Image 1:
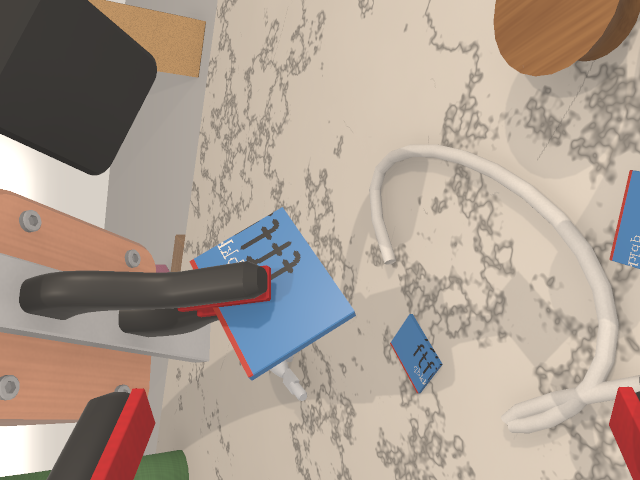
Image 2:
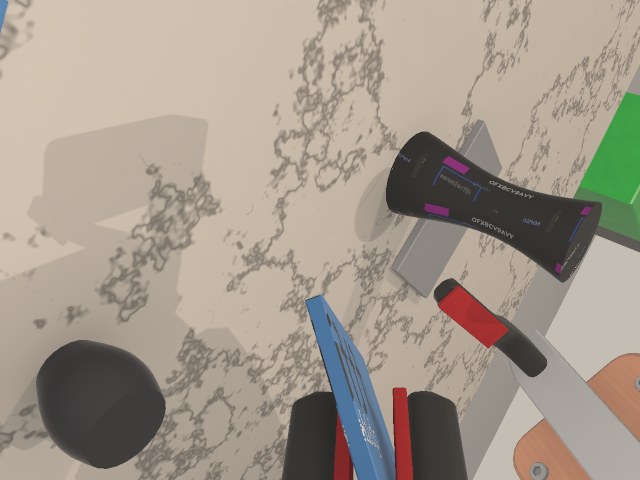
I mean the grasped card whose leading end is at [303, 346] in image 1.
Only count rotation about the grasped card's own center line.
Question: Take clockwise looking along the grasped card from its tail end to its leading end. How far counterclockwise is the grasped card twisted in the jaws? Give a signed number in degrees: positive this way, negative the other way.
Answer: +17.5
